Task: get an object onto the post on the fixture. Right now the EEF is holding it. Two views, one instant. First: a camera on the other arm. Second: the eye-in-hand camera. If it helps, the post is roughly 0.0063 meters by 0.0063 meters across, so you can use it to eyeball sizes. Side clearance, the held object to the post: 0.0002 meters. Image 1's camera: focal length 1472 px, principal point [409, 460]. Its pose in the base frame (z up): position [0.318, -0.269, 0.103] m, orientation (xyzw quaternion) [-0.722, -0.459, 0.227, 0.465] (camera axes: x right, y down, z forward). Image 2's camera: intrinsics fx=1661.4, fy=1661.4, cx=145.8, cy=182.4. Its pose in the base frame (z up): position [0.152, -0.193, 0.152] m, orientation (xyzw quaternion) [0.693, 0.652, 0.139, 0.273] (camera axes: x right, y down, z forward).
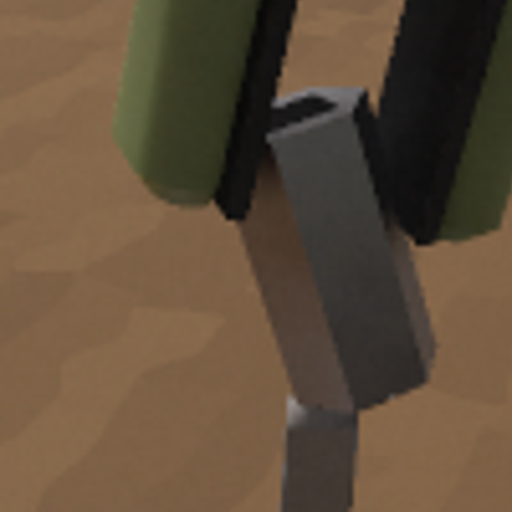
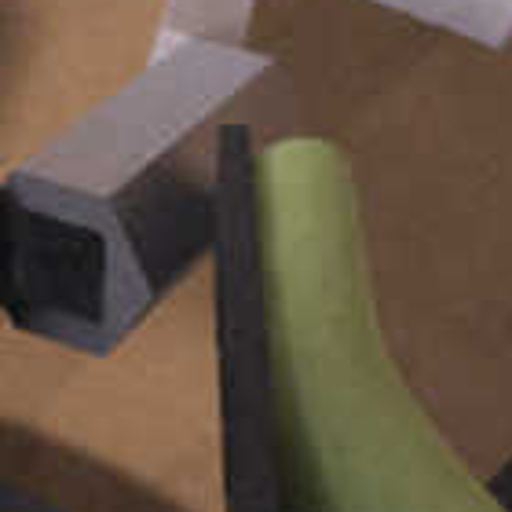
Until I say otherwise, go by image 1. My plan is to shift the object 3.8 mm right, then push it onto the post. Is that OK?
No. That move goes the wrong way. Tilt the object's tail end 20° right, pivoting on its leading end. Turn it 19° clockwise, as seen from its tail end. Move the object 3.8 mm left. Then guide it straight on.
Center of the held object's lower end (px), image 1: [368, 378]
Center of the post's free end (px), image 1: [322, 413]
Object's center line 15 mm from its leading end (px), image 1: [321, 220]
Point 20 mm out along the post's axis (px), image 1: [340, 196]
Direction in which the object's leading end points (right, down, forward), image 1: [0.25, 0.84, 0.48]
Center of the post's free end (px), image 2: [188, 75]
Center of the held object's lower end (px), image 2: [229, 119]
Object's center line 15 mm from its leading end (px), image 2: [130, 204]
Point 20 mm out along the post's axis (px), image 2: [145, 229]
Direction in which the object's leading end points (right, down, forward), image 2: [0.48, -0.41, 0.78]
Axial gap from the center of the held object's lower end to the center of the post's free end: 3.8 mm
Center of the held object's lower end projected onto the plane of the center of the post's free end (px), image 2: [235, 93]
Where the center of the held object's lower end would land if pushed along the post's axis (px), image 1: [365, 416]
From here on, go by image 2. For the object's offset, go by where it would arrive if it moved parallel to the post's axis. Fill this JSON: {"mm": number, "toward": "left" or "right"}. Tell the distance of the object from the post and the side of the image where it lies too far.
{"mm": 3.7, "toward": "right"}
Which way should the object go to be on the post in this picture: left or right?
left
